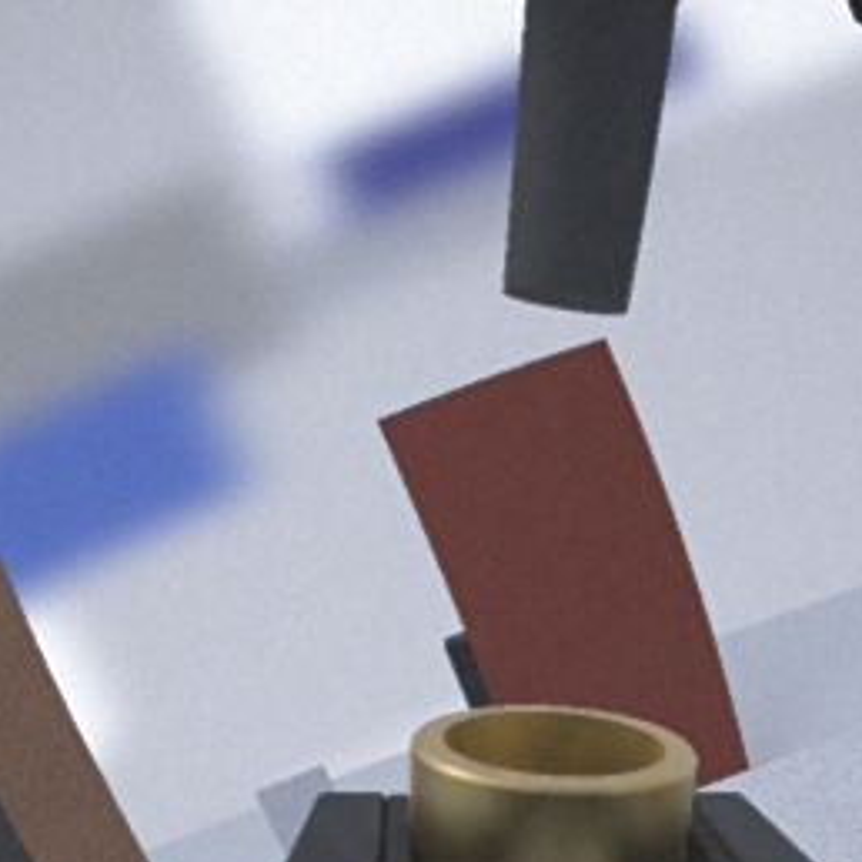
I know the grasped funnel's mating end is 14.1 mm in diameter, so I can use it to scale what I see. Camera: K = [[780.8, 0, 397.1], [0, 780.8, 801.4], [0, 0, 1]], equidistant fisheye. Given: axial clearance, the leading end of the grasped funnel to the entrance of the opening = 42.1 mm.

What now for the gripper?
Swing the grasped funnel's back end 8° left and 6° away from the camera, pivoting on its leading end. Shift the grasped funnel 3.9 mm away from the camera. Then push it straight in.
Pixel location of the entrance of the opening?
(554, 739)
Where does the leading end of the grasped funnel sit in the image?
(565, 301)
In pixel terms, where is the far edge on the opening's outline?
(556, 712)
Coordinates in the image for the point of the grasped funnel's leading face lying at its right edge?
(628, 312)
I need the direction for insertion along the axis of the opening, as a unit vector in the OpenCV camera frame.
[0.00, 0.93, 0.36]
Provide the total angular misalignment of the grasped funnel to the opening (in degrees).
10°
